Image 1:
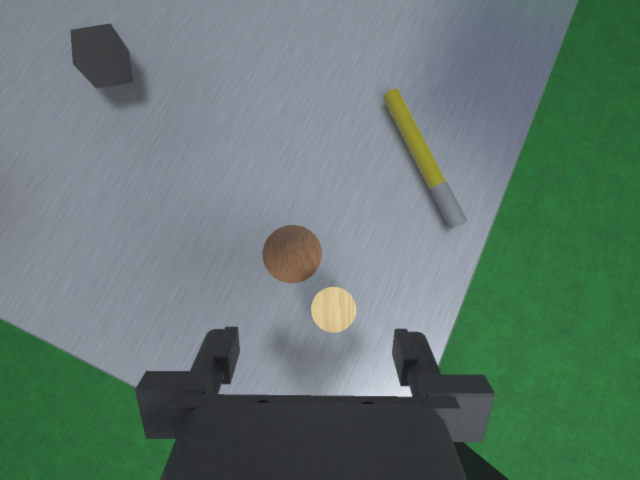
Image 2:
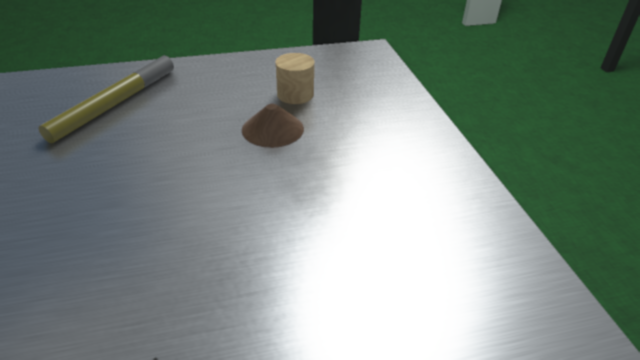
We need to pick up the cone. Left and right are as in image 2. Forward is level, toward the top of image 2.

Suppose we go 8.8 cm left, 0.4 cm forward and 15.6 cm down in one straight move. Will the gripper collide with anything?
Yes.
